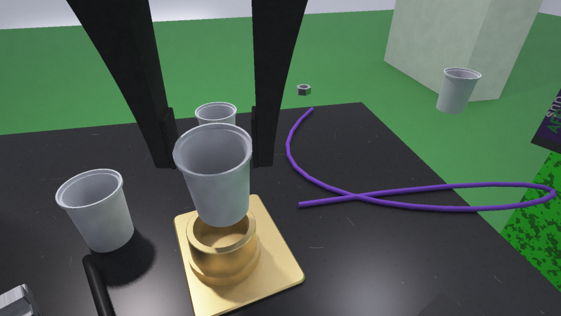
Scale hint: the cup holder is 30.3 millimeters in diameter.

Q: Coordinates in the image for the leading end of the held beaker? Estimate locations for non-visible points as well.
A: (223, 204)
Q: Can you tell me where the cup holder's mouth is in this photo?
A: (221, 224)
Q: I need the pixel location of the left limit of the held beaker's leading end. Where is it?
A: (197, 209)
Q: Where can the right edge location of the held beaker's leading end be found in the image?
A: (248, 200)
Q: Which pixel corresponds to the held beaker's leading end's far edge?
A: (220, 185)
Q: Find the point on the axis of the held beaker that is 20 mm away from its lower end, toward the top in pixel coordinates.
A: (218, 178)
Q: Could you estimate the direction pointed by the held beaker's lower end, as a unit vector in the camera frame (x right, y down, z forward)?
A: [0.01, 0.73, 0.69]
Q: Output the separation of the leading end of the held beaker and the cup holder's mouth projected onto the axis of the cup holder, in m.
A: 0.014
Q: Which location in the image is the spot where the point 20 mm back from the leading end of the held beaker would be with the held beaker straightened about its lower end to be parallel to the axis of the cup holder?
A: (219, 174)
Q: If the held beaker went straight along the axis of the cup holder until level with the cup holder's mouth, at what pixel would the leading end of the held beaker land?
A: (225, 223)
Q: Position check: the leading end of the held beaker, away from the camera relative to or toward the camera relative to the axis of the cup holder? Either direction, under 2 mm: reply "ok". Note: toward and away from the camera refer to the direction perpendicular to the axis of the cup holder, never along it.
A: ok
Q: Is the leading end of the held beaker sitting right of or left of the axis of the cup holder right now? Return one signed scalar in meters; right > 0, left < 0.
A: +0.002
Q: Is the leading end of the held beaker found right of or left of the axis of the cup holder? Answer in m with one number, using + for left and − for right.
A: -0.002
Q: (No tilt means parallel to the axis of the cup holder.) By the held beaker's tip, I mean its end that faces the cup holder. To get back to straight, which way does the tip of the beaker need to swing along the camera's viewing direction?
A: Toward the camera
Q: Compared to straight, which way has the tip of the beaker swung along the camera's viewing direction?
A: Away from the camera
